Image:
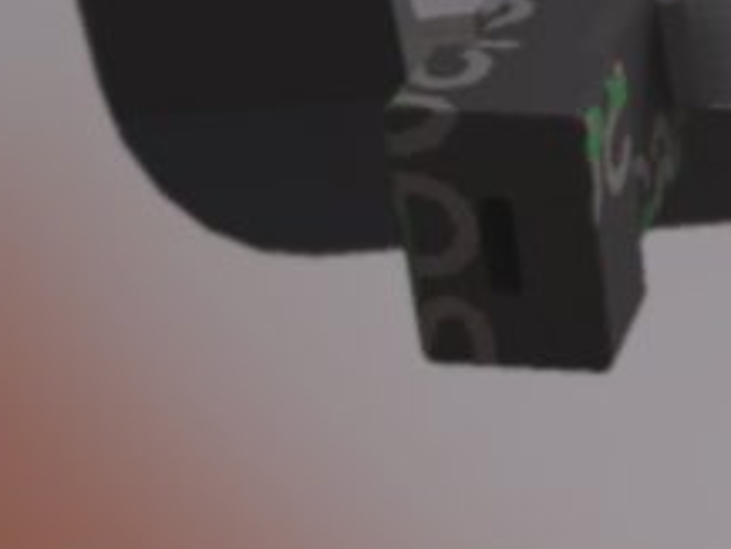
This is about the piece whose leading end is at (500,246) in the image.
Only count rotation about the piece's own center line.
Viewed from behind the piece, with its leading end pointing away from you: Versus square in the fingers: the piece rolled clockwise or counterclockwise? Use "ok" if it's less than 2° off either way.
counterclockwise

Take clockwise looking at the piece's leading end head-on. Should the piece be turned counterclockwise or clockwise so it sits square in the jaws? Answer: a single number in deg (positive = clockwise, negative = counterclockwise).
-7.2

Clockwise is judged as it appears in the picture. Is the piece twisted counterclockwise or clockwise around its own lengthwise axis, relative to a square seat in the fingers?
clockwise

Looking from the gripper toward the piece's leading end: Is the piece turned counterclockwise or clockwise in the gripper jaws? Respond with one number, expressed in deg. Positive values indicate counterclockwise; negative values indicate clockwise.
7.2
